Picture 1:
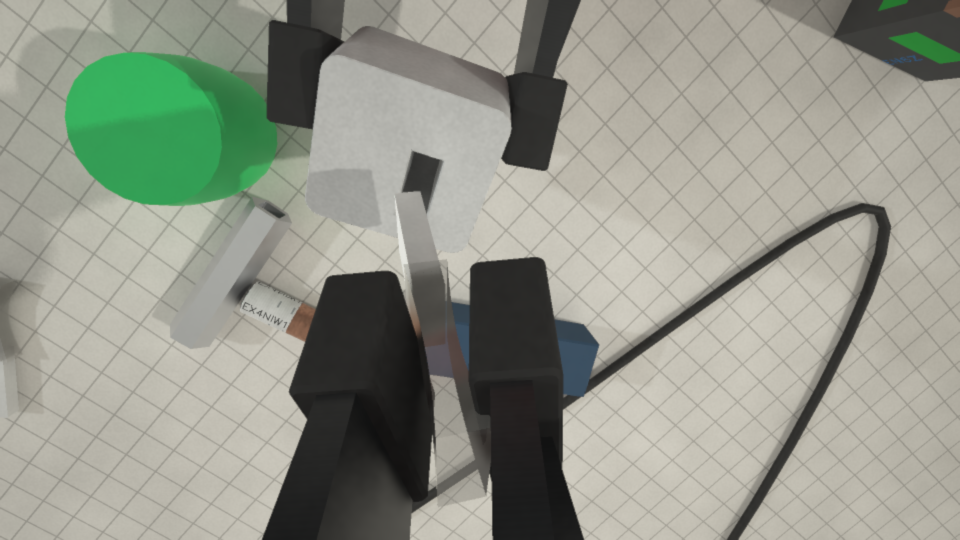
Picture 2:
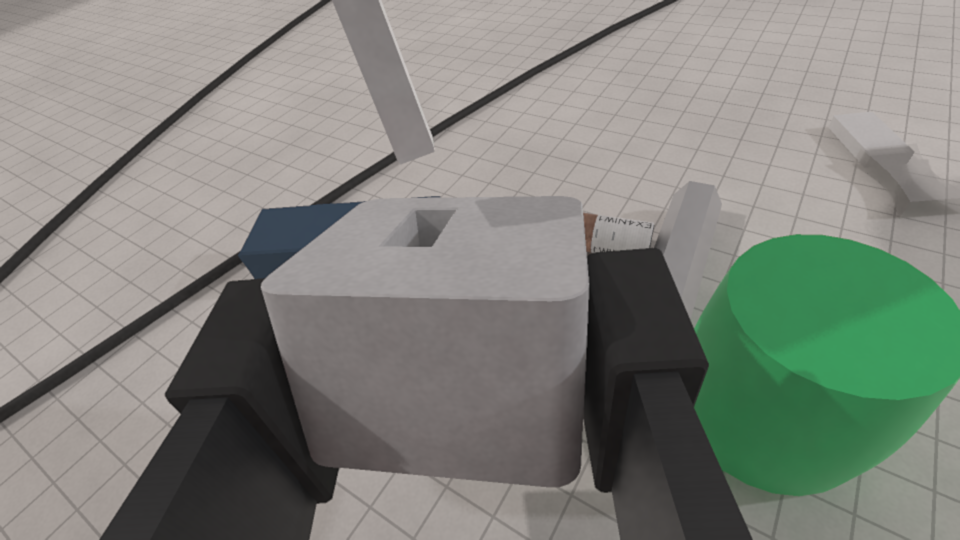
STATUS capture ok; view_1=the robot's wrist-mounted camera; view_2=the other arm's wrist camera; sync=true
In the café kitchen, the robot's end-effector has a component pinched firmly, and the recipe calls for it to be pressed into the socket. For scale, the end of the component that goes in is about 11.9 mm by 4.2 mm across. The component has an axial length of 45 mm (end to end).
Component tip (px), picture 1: (408, 220)
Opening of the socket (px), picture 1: (418, 189)
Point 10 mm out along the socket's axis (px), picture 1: (410, 217)
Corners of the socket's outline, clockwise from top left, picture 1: (411, 151), (443, 161), (424, 223), (394, 214)
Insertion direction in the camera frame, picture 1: [0.03, -0.62, 0.79]
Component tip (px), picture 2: (418, 152)
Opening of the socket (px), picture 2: (422, 225)
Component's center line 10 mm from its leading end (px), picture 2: (384, 66)
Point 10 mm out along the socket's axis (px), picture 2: (412, 143)
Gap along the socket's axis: 8.7 mm
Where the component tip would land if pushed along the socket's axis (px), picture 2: (426, 220)
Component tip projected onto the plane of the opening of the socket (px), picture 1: (415, 196)
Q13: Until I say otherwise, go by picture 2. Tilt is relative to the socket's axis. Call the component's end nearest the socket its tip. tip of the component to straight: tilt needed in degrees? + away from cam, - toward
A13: +5.0°
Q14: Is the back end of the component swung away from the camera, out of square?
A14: Yes
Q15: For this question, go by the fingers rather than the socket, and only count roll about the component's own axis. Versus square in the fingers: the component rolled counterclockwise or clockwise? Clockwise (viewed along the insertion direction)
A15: Clockwise
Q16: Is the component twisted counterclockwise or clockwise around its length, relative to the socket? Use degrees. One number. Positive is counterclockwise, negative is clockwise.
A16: 16.3
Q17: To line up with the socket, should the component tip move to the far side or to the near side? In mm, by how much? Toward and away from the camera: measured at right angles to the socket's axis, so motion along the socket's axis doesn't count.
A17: Near side, 1.5 mm
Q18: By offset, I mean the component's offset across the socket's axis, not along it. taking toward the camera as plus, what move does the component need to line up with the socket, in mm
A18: +1.5 mm
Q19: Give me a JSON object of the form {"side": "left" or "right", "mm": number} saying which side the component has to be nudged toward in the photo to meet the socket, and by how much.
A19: {"side": "left", "mm": 0.6}
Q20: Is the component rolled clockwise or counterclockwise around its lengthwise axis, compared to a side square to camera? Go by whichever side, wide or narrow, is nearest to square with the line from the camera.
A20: Clockwise
